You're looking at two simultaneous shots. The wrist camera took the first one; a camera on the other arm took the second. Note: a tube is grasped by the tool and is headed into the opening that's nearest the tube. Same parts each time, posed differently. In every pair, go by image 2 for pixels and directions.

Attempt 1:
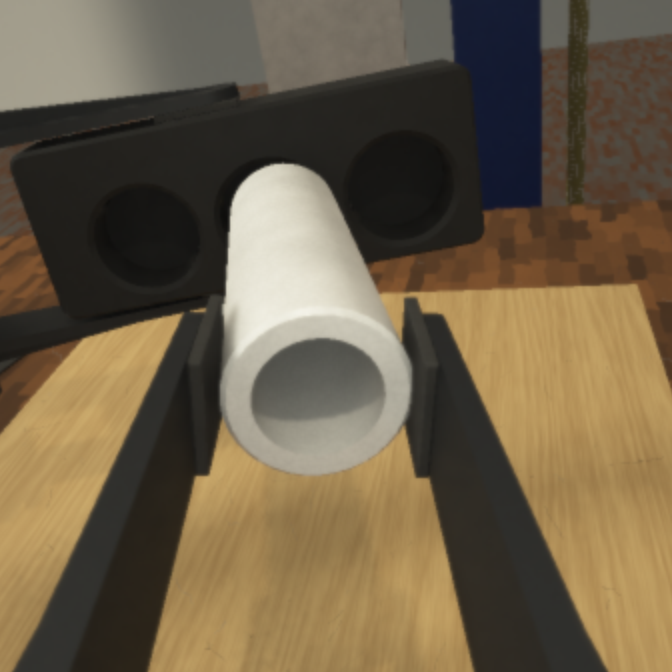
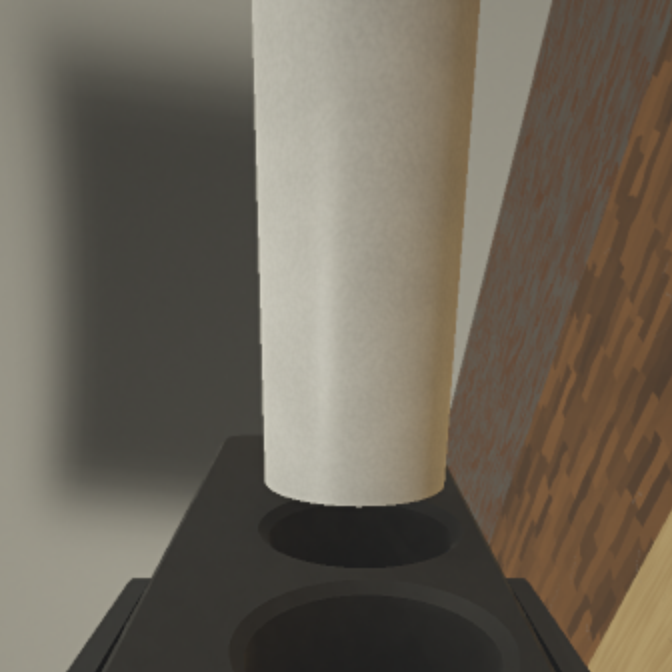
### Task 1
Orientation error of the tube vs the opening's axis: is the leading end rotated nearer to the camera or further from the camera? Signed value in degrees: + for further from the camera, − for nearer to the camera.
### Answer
-3

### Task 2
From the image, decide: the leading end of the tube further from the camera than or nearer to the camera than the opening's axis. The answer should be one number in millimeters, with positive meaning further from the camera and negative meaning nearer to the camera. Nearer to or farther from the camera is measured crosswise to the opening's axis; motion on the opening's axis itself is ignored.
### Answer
4

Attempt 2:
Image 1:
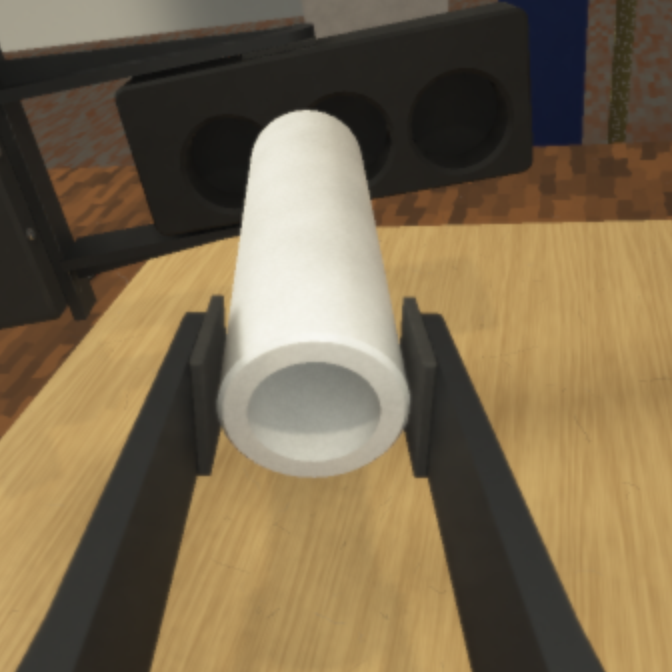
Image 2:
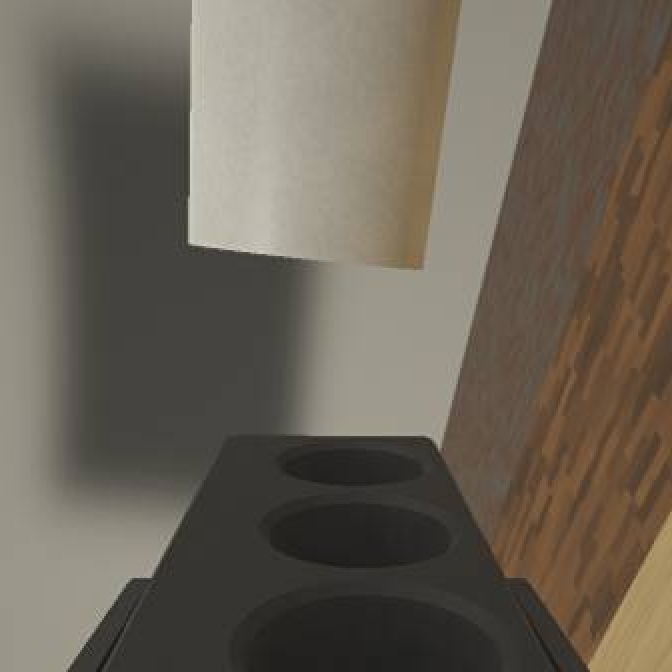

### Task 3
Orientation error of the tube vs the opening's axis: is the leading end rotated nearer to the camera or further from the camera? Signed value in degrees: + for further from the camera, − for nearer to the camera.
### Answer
0

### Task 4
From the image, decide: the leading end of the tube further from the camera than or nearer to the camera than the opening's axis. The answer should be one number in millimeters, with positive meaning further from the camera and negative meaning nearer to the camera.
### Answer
-12

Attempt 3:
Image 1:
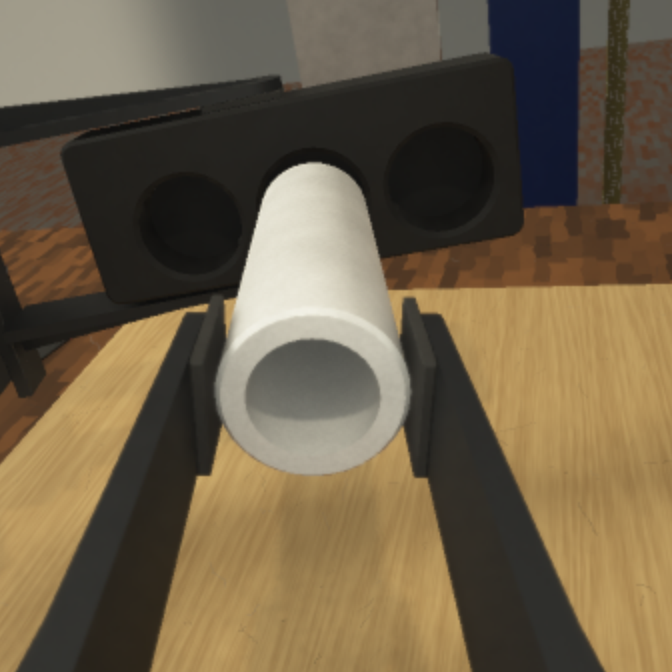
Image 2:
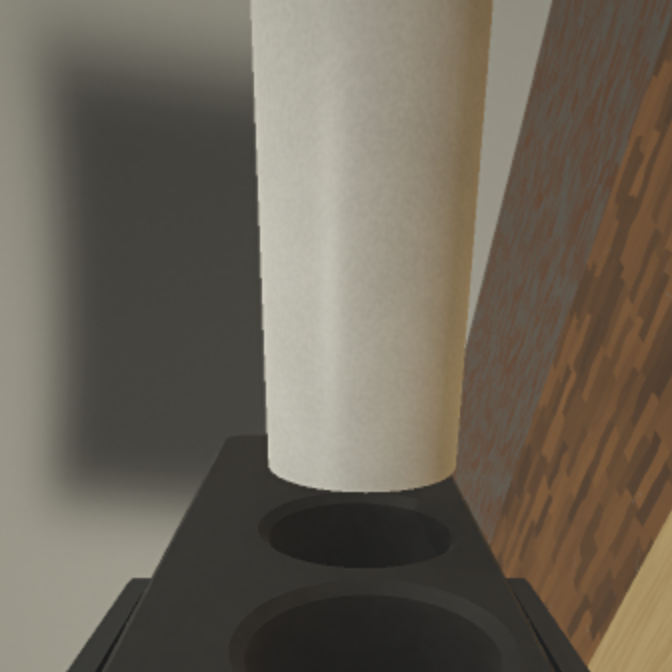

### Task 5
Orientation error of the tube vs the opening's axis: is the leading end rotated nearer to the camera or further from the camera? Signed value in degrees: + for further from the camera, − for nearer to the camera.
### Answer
0

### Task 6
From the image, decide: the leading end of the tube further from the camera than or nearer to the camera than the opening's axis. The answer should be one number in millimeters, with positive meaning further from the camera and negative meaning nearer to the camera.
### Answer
0

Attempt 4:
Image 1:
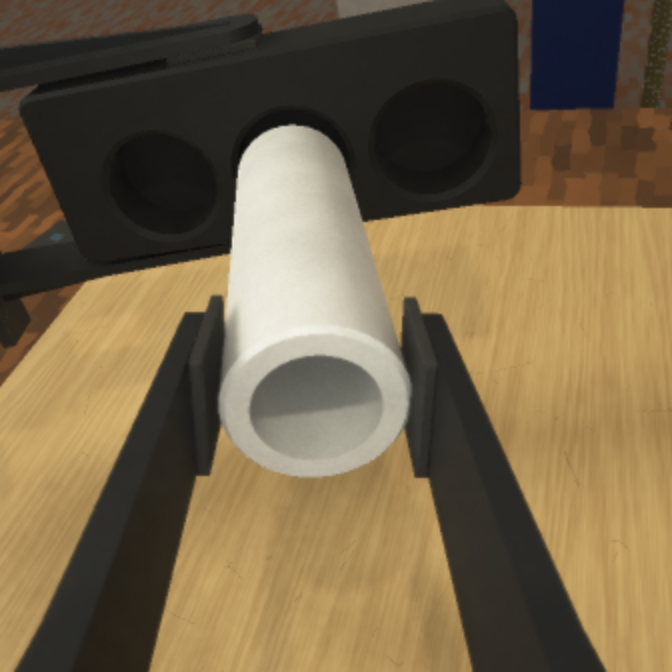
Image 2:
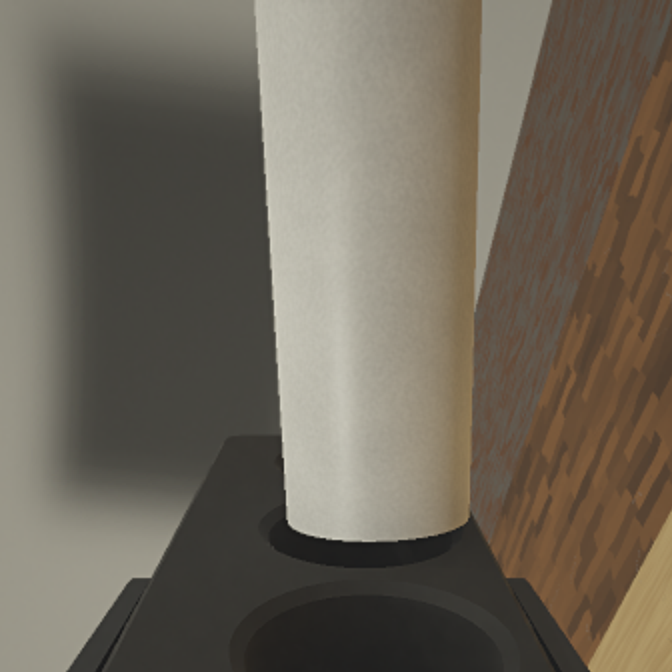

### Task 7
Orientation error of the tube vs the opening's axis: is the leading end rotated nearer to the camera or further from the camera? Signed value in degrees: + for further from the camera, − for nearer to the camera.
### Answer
-6

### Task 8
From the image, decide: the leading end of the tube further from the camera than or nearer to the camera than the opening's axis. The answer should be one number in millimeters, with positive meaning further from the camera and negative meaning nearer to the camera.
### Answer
0
